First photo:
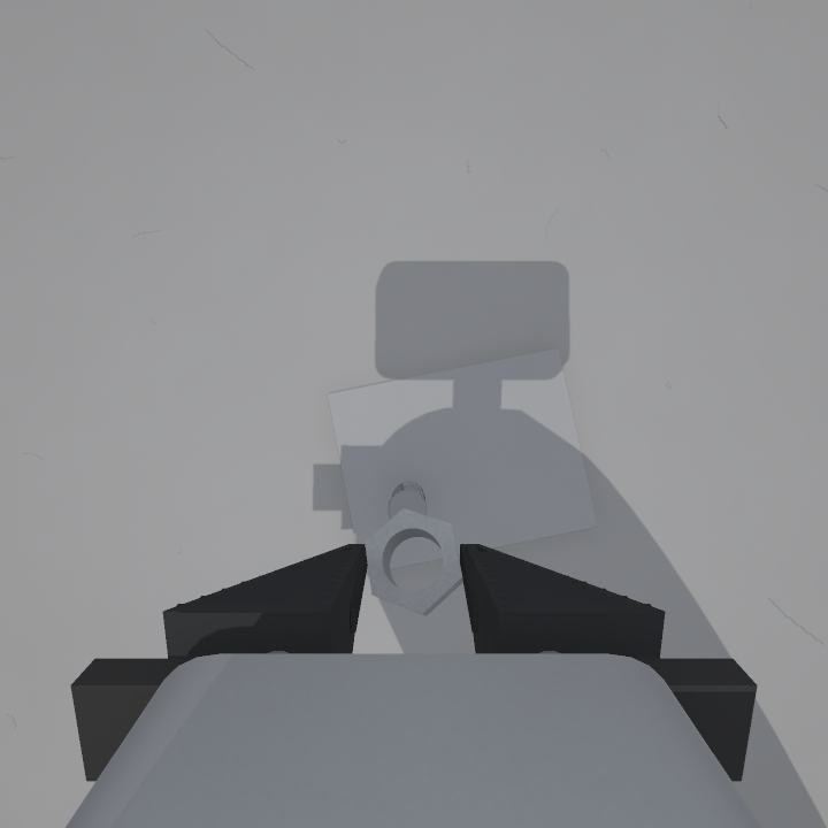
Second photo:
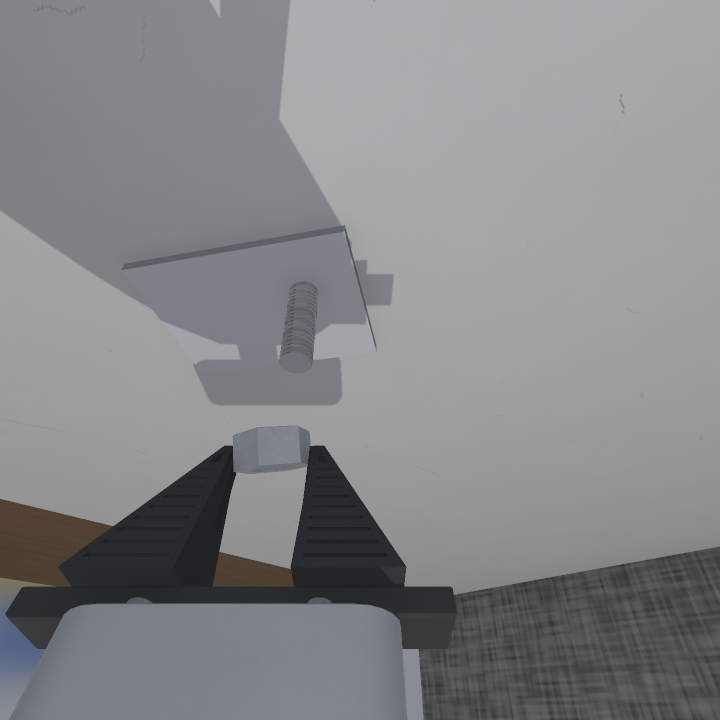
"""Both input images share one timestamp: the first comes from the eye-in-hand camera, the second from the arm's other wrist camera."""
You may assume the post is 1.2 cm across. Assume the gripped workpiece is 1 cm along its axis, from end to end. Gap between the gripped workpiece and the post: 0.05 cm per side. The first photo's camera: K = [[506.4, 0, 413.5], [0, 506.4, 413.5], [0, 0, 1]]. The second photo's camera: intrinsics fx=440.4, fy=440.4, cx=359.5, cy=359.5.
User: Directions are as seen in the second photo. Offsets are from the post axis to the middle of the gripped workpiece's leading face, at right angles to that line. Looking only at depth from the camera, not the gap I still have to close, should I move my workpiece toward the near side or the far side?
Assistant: Toward the far side.
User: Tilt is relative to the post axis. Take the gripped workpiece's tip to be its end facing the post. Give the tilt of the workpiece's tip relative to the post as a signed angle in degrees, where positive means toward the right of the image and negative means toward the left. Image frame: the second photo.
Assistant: -11°
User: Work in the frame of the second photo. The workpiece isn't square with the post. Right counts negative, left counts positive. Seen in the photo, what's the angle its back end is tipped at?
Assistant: -11°
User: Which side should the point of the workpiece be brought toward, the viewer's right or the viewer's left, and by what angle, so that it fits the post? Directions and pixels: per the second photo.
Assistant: The viewer's right, 11°
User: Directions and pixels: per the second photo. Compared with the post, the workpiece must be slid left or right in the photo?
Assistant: Right
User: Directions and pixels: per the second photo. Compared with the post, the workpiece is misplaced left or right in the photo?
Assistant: Left
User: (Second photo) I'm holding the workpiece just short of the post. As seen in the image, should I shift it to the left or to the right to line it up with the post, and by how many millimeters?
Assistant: To the right, 4.5 mm
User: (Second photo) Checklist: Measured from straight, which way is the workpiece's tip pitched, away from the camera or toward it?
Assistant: The tip is pitched 19° toward the camera.
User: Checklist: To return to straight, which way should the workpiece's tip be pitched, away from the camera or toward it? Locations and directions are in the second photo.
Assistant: The tip should be pitched 19° away from the camera.
